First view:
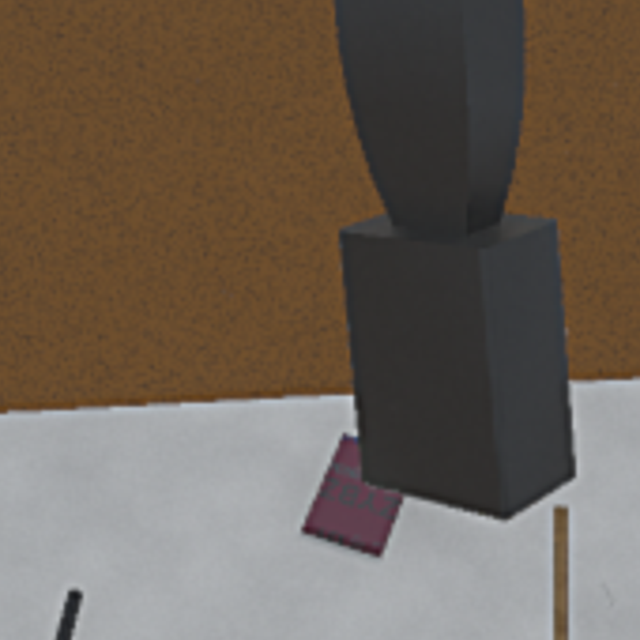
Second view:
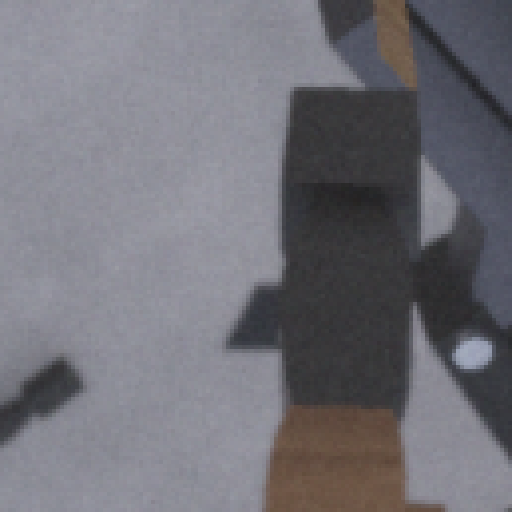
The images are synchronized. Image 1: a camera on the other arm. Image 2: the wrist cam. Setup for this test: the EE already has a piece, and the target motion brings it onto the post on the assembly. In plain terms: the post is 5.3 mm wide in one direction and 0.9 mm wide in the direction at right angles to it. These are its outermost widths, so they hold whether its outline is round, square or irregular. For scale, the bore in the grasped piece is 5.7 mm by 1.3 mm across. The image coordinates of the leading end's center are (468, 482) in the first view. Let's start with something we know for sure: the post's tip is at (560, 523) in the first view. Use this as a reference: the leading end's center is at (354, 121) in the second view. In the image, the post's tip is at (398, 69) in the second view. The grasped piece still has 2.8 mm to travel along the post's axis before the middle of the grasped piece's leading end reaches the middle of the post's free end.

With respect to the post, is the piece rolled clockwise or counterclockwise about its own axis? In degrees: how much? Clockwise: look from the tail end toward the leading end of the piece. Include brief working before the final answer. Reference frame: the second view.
Across its leading end, its midline runs from (291, 120) to (418, 123)
Matched to the post, that would run from (316, 75) to (392, 167)
So it's rolled about 54° counterclockwise
Answer: Counterclockwise, 54 deg
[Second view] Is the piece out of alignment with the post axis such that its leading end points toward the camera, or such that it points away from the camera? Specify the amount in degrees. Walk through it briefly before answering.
If it were straight, the piece would be seen about 27° from end-on
It's seen about 30° from end-on
Its tail end leans 30 - 27 = 3° away from the camera, so its leading end points toward the camera
Answer: Toward, 3 deg
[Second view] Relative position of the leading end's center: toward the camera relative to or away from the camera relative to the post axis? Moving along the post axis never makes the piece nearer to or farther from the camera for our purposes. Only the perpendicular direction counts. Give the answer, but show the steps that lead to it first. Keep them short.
The second view: leading end at (354, 121), post at (398, 69)
The first view: leading end at (468, 482), post at (560, 523)
Let g be the gap along the axis, d the offset away from the second view's camera, and s the offset to the right in the second view
s ≈ -4.4 mm
In the second view it looks 4.2 mm out along the axis: 0.43 g + 0.9 d + 0.03 s = 4.2
In the first view it looks 2.3 mm out along the axis: 0.91 g - 0.34 d - 0.21 s = 2.3
Solving: g = 2.8 mm, d = 3.5 mm
Answer: Away
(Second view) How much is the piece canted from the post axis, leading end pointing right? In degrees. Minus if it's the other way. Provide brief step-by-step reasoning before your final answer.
Leading end at (354, 121)
30 mm back along its center line: (345, 331)
If it were straight, that would be at (367, 313)
The difference has a component of 23.9 px left
At about 13.69 px/mm, that's 23.9 / 13.69 = 1.7 mm
Its tail end leans asin(1.7 / 30) = 3° that way, so its leading end points right
Answer: 3
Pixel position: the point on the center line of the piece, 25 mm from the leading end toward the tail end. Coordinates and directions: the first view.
(433, 72)
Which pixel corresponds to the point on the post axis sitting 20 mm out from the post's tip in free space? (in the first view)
(561, 199)
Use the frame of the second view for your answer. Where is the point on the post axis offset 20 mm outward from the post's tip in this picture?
(412, 178)
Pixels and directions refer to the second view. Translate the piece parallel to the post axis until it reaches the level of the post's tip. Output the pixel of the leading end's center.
(354, 107)
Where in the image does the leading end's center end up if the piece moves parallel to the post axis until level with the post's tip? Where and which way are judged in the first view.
(468, 527)
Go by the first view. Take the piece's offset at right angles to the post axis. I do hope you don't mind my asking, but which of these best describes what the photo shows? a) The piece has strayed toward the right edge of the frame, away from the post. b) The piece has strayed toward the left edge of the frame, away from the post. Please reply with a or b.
b
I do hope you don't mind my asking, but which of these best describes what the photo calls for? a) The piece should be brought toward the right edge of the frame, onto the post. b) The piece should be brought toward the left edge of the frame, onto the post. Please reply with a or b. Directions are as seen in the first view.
a
